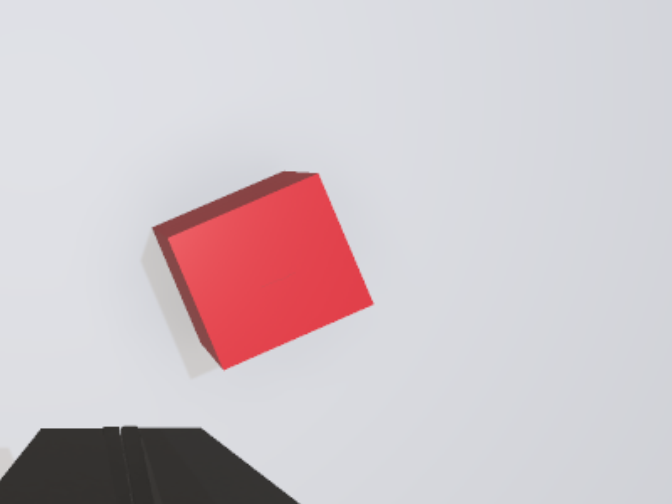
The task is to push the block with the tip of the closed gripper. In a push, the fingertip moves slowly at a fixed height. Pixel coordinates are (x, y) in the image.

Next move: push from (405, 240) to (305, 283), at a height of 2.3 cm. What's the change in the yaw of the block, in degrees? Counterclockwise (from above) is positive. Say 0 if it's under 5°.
-32
